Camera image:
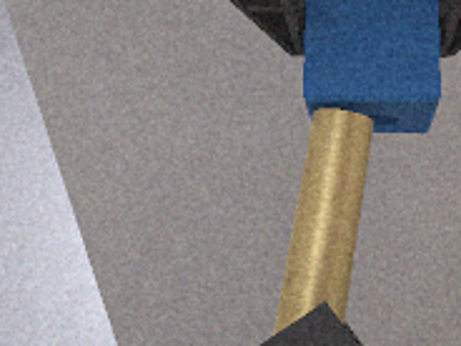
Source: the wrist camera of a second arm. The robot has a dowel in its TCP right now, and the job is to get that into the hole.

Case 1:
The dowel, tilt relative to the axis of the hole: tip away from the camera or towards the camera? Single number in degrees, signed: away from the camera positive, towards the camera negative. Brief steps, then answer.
If it were straight, the dowel would be seen about 76° from end-on
It's seen about 75° from end-on
Its back end leans 76 - 75 = 1° towards the camera, so its tip points away from the camera
=> +1
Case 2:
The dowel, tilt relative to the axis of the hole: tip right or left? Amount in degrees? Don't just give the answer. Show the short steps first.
Tip at (343, 118)
30 mm back along its center line: (317, 277)
If it were straight, that would be at (340, 279)
The difference has a component of 23.2 px left
At about 5.48 px/mm, that's 23.2 / 5.48 = 4.2 mm
Its back end leans asin(4.2 / 30) = 8° that way, so its tip points right
=> 8° right
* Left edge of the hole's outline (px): (339, 122)
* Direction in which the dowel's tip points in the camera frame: [0.15, -0.92, 0.37]
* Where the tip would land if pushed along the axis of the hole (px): (343, 106)
